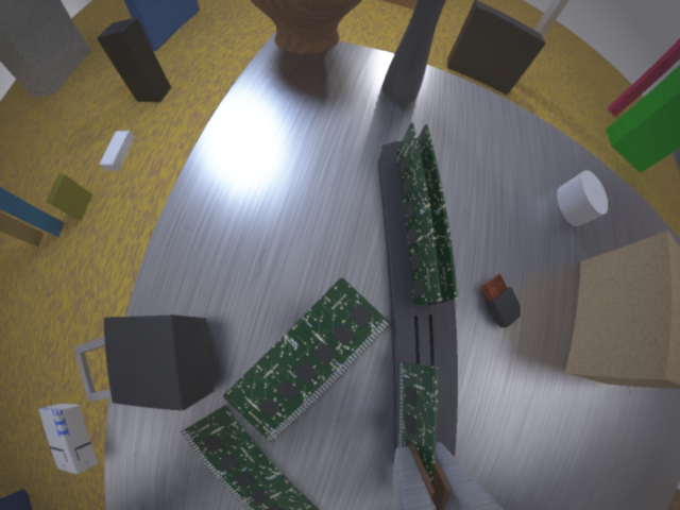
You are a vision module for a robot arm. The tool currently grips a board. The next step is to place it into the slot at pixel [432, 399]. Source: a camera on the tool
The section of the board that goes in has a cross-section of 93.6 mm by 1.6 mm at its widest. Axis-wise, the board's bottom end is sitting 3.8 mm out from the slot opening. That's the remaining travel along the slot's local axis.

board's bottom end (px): [399, 445]
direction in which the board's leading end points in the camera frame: [-0.15, 0.27, 0.95]
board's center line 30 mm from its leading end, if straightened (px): [419, 470]
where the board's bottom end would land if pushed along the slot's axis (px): [398, 442]

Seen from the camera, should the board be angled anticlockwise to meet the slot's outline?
Yes

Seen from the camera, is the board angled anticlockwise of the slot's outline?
No

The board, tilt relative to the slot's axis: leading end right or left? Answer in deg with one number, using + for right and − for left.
-5.3

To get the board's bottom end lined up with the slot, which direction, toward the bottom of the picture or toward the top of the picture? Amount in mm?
up, 23.7 mm

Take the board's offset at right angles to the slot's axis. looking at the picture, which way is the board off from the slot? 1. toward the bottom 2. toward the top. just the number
1

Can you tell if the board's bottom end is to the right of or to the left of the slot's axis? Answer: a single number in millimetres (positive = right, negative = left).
-19.0

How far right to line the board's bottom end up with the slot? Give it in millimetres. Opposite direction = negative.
+19.0

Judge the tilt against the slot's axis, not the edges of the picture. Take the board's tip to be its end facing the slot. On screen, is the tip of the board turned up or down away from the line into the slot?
down

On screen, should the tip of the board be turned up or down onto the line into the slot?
up
